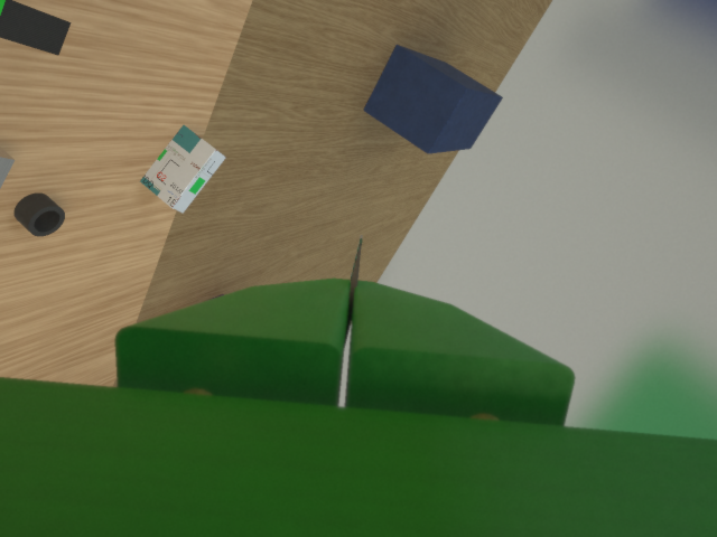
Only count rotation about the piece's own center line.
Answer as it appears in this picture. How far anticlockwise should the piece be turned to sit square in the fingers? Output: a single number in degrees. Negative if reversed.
+8
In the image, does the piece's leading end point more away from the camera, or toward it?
Away
